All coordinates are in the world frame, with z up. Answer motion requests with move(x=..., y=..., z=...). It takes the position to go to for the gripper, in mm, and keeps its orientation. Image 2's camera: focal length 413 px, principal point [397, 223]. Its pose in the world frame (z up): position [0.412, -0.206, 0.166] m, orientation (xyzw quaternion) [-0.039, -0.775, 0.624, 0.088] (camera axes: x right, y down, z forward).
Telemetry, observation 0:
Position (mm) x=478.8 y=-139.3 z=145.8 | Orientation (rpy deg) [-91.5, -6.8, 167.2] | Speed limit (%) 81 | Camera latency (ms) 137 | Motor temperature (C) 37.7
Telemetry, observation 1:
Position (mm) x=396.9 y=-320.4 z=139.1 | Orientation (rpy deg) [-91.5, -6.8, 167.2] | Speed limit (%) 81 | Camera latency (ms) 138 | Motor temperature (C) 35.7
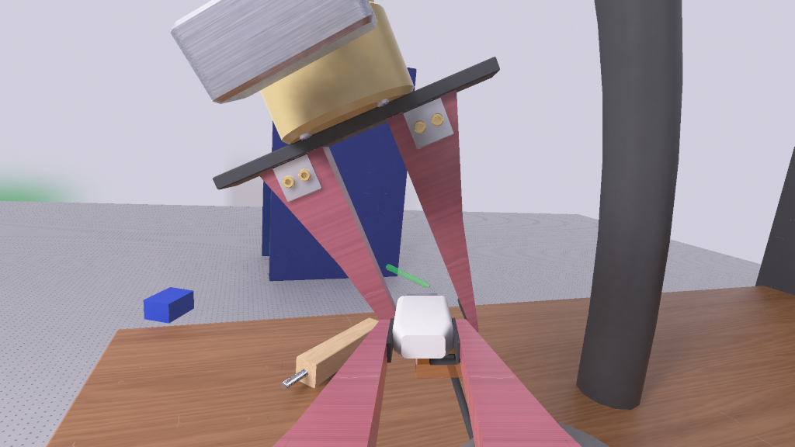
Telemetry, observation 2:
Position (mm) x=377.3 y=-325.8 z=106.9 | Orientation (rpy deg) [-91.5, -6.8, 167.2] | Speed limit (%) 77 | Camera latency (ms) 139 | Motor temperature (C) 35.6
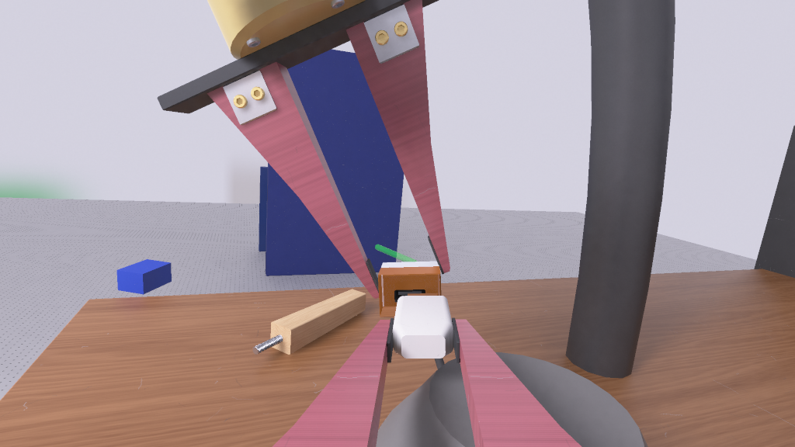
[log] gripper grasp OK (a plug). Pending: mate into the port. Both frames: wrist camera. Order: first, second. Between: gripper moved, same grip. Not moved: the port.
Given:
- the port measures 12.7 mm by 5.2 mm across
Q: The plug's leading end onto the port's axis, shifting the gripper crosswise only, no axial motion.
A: move(x=382.2, y=-326.9, z=106.4)
